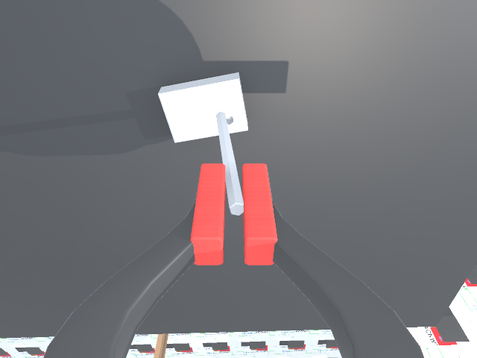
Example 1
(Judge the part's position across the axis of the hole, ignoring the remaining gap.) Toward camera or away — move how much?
6.3 mm away from the camera.
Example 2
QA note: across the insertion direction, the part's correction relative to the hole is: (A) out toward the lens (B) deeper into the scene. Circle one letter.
B
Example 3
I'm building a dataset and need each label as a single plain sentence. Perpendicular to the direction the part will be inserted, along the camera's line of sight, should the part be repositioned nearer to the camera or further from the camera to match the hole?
It should be repositioned further from the camera.
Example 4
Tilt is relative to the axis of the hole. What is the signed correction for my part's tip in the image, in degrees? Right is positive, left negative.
5°
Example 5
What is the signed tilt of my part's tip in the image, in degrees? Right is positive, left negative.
-5°
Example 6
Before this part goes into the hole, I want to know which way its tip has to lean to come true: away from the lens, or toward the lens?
Toward the lens
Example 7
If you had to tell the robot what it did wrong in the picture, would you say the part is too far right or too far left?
I'd say it's too far left.
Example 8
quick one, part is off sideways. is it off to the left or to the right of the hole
to the left
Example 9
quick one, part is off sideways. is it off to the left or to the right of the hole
to the left
